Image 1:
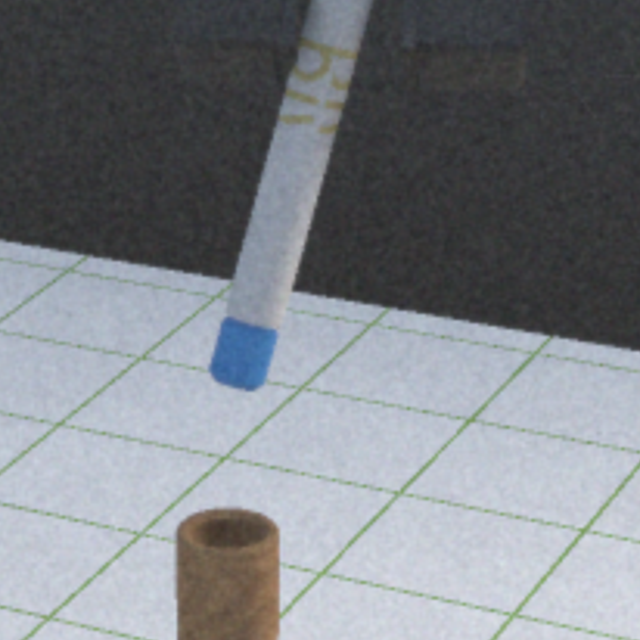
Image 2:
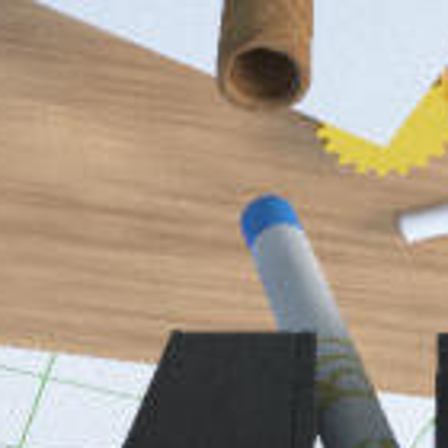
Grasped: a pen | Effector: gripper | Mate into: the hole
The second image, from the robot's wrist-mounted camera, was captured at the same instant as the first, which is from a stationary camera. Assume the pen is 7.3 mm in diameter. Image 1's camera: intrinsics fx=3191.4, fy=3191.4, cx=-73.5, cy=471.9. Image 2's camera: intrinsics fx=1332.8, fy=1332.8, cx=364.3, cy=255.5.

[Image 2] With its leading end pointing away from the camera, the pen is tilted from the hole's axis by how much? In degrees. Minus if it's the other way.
16

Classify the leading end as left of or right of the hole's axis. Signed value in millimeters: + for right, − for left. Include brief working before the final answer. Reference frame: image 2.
Leading end at x=266, y=216, hole at x=263, y=78
Gap along the axis ≈ 22.8 mm
Pushed straight in, it lands at x=272, y=103
Its miss has a component of 10.9 px right
Scale that way ≈ 7.09 px/mm
Offset = 10.9 / 7.09 = 1.5 mm
Answer: 1.5

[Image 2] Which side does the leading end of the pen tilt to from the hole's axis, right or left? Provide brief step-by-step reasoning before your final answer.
Leading end at x=266, y=216
30 mm back along its center line: x=319, y=345
If it were straight, that would be at x=255, y=399
The difference has a component of 58.9 px right
At about 8.79 px/mm, that's 58.9 / 8.79 = 6.7 mm
Its back end leans asin(6.7 / 30) = 13° that way, so its leading end points left
Answer: left

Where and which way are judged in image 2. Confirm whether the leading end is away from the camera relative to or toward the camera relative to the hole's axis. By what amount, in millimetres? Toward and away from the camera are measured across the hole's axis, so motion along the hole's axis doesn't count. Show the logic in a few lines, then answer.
Image 2: leading end at x=266, y=216, hole at x=263, y=78
Image 1: leading end at x=234, y=384, hole at x=227, y=529
Let g be the gap along the axis, d the offset away from image 2's camera, and s the offset to the right in image 2
s ≈ 1.5 mm
In image 2 it looks 17.8 mm out along the axis: 0.63 g + 0.78 d - 0.01 s = 17.8
In image 1 it looks 18.3 mm out along the axis: 0.89 g - 0.44 d - 0.07 s = 18.3
Solving: g = 22.8 mm, d = 4.4 mm
Answer: 4.4 mm away

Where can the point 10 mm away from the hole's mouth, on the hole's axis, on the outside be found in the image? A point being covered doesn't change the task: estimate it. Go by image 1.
x=227, y=460

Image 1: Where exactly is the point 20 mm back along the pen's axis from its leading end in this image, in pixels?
x=276, y=232

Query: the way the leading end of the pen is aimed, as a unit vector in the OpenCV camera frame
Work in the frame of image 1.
[-0.24, 0.94, 0.22]

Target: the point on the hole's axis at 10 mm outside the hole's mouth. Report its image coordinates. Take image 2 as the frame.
x=260, y=125

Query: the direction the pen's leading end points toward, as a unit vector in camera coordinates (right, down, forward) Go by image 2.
[-0.26, -0.51, 0.82]

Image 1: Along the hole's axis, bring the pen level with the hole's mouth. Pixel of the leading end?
x=234, y=545

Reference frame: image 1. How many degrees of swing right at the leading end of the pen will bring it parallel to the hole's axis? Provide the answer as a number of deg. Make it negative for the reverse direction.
15

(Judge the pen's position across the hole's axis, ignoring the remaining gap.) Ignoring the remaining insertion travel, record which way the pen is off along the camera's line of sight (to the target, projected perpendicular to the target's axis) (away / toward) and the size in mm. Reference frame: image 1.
Toward, 4.7 mm

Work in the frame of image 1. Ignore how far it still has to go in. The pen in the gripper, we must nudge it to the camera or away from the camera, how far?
Away from the camera, 4.7 mm.

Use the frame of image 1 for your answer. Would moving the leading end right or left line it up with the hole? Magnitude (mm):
0.8 mm left
